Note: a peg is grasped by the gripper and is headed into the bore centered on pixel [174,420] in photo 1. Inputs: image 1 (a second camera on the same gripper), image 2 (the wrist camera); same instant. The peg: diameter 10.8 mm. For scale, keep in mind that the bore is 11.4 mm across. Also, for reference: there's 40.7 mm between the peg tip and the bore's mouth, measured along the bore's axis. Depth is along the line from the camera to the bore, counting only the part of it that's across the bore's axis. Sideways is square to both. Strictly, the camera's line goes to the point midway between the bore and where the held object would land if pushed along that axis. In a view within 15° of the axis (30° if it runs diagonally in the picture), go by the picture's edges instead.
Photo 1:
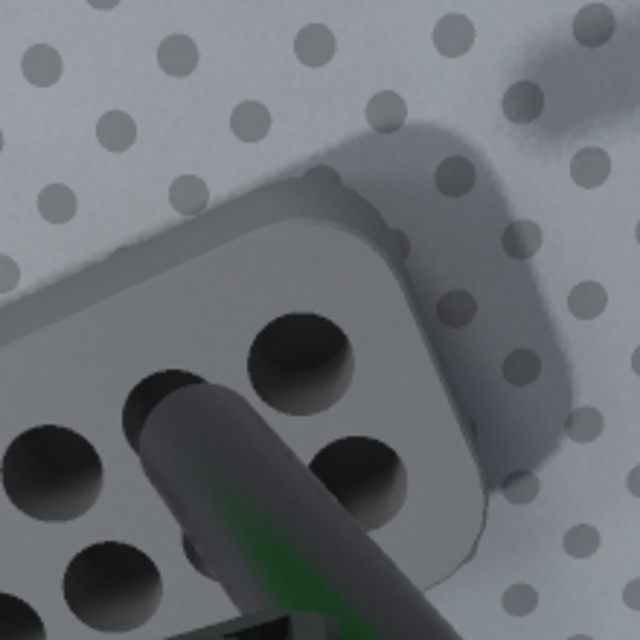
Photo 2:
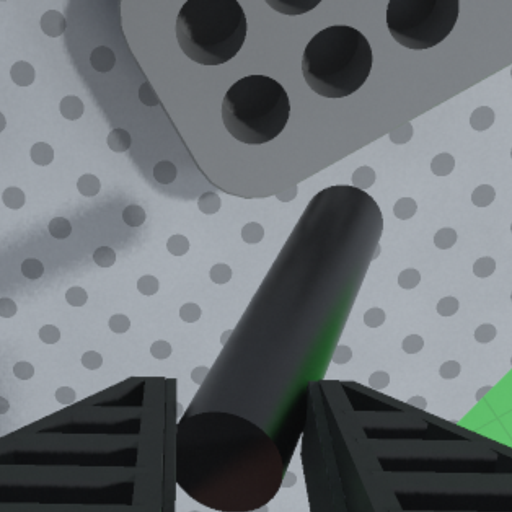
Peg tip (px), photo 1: (200,444)
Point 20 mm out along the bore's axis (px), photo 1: (163,487)
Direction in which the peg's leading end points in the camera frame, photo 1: [-0.26, -0.46, 0.85]
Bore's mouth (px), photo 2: (336,62)
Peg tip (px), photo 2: (342,223)
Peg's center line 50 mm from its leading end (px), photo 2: (250,410)
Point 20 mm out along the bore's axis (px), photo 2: (354,92)
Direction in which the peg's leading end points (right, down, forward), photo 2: [0.31, -0.53, 0.79]
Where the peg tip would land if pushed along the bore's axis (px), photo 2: (311,138)
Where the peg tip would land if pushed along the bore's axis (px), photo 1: (215,312)
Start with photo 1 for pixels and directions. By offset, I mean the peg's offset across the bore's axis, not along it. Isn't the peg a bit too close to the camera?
Yes
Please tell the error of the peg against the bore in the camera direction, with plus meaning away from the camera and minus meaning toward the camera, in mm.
-12 mm
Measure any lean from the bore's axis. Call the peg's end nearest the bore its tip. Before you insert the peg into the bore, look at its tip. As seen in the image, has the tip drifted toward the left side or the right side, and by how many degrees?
The left side, 17 degrees
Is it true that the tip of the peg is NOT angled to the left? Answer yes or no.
no
